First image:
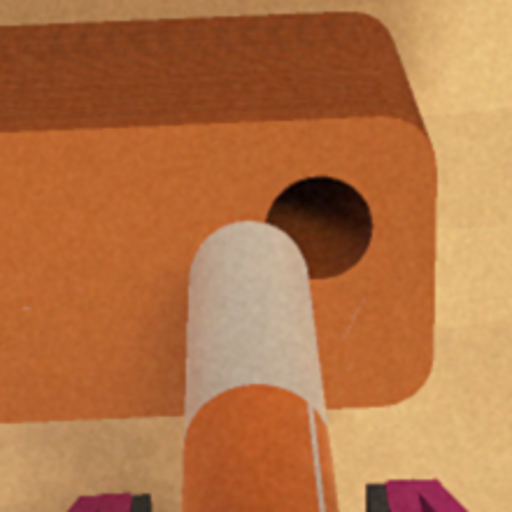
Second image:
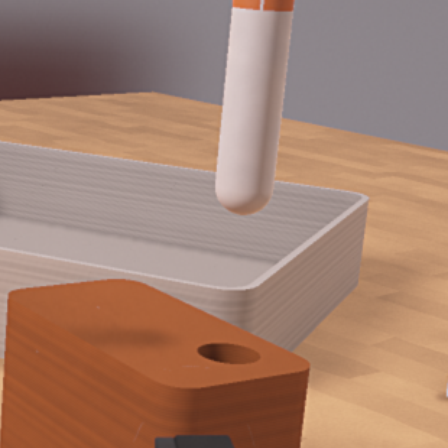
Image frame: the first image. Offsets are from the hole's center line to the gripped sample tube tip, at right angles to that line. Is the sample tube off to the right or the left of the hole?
It's off to the left.
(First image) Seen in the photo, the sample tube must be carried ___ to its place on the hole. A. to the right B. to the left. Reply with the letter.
A
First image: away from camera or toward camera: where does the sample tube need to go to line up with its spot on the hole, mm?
away from camera, 7.4 mm
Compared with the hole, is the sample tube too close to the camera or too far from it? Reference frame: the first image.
Too close
